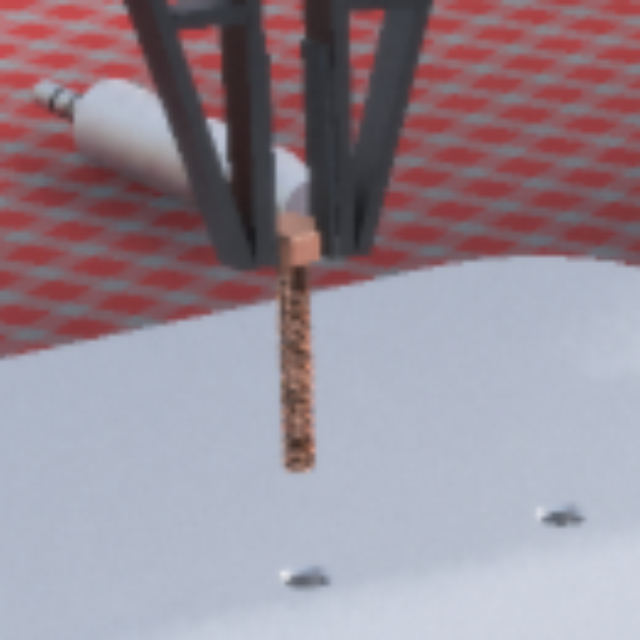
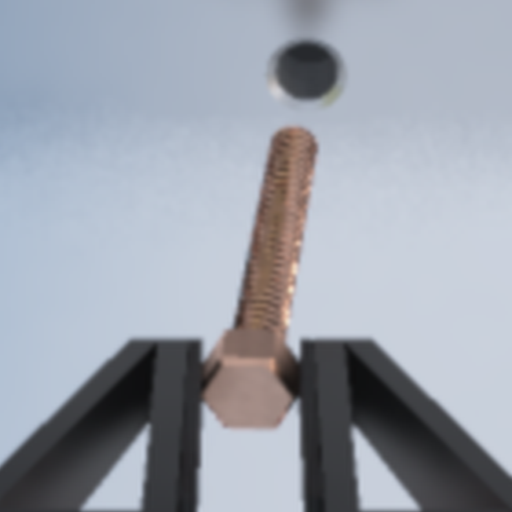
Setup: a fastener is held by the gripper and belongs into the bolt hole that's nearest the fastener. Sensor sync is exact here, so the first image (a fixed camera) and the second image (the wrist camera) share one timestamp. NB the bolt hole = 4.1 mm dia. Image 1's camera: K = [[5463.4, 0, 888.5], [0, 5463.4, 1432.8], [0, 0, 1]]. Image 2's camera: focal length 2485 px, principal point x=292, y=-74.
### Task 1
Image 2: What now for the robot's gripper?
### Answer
Swing the fastener's rear end 3° right and 8° to the near side, pivoting on its tip. Then push it straight in.
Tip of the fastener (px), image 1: x=298, y=465
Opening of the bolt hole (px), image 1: x=307, y=576
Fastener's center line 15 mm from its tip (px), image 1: x=294, y=316
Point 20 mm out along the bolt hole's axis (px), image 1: x=299, y=367
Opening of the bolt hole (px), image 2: x=306, y=75
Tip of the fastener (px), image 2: x=294, y=144
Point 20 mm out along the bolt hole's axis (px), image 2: x=293, y=218
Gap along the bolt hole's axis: 10.7 mm
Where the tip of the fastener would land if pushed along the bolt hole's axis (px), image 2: x=301, y=72
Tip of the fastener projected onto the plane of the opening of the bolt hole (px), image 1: x=303, y=576
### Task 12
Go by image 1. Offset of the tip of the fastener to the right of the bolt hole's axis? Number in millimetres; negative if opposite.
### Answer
-0.4
